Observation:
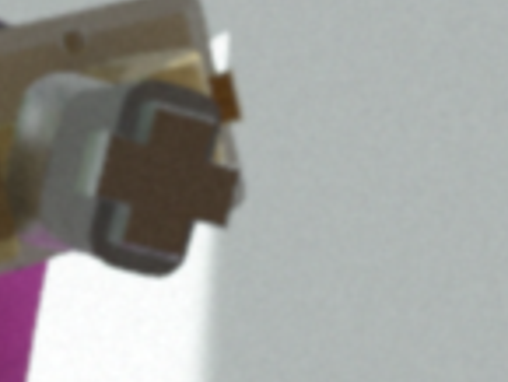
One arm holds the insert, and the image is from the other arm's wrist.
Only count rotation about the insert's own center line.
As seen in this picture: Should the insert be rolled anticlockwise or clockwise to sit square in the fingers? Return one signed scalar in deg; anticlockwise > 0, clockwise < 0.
+28.8
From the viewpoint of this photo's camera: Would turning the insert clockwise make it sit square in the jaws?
No
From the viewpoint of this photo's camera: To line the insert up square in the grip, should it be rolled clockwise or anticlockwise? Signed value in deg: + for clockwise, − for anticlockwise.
-28.8
